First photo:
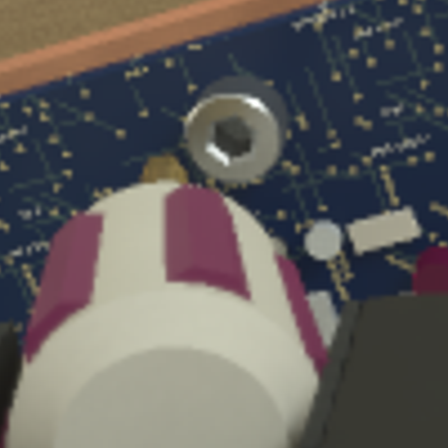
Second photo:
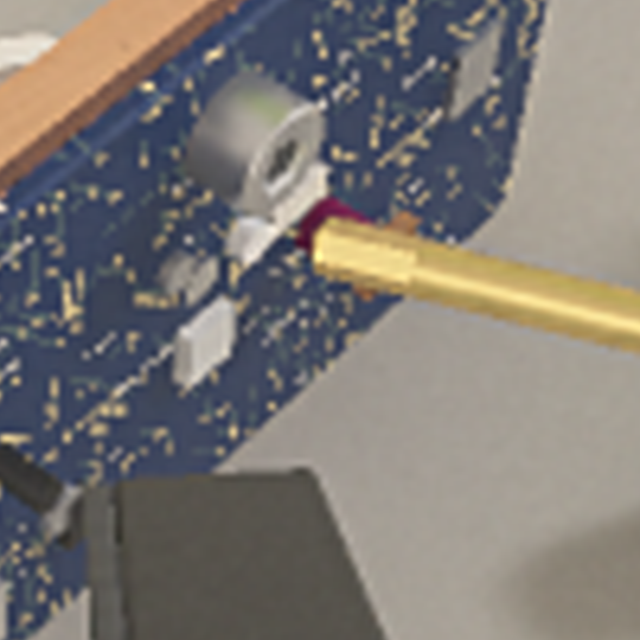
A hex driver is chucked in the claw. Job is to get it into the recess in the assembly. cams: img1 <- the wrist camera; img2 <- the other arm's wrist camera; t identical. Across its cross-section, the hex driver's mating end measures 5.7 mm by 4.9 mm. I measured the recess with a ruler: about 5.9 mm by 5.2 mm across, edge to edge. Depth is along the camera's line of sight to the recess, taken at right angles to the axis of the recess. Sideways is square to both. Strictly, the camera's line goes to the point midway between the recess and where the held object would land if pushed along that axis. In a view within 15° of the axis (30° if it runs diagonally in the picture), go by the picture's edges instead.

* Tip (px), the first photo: (163, 174)
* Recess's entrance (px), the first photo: (232, 140)
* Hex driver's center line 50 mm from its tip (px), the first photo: (166, 259)
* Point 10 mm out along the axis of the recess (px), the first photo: (218, 169)
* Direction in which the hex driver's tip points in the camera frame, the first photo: [-0.22, -0.20, 0.96]
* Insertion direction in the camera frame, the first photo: [0.01, -0.41, 0.91]
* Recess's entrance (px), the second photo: (285, 164)
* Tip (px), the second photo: (320, 244)
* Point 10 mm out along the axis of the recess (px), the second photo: (366, 214)
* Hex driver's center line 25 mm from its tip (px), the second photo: (575, 307)
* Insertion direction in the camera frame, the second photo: [-0.73, -0.52, 0.44]
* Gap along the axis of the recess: 10 mm
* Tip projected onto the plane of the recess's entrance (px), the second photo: (241, 194)
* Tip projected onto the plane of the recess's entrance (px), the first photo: (179, 146)
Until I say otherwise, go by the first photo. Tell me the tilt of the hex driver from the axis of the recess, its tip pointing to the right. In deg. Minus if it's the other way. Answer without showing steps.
-5
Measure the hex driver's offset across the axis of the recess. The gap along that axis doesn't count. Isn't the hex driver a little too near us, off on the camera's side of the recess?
No
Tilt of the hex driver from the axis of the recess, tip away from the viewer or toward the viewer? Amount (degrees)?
Away, 18 degrees
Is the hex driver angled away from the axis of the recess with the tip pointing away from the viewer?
Yes
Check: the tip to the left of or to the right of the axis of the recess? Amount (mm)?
Left, 6 mm
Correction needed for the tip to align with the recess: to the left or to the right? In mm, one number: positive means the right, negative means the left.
6
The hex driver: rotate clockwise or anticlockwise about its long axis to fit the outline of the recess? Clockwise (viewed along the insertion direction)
Anticlockwise
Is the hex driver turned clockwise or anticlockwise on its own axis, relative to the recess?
Clockwise
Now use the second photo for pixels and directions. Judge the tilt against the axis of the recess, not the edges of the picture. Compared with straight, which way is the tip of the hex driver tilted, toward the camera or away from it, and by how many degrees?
Toward the camera, 4°
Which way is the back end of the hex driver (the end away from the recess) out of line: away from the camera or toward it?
Away from the camera
